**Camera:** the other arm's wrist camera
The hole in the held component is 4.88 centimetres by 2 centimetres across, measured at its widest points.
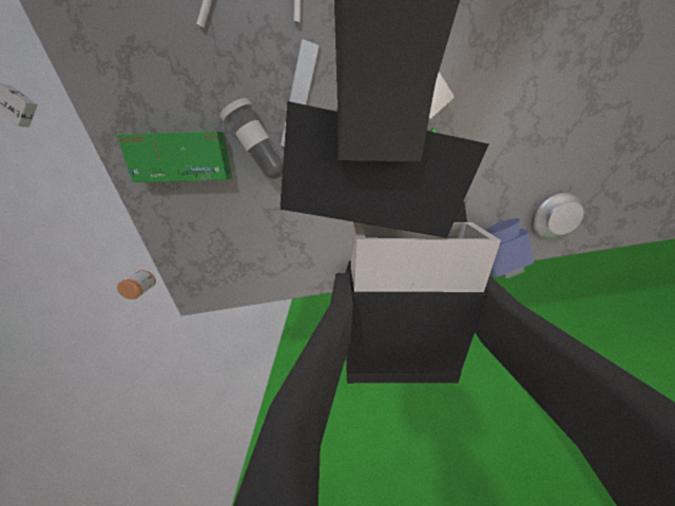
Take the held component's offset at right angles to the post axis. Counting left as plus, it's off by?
20.7 mm
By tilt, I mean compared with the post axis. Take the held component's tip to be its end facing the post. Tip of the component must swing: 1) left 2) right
2
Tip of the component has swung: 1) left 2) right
1
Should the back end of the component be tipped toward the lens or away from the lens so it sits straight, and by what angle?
Away from the lens, 2°
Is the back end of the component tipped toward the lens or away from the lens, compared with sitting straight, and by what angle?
Toward the lens, 2°
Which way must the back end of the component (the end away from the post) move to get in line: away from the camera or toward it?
Away from the camera
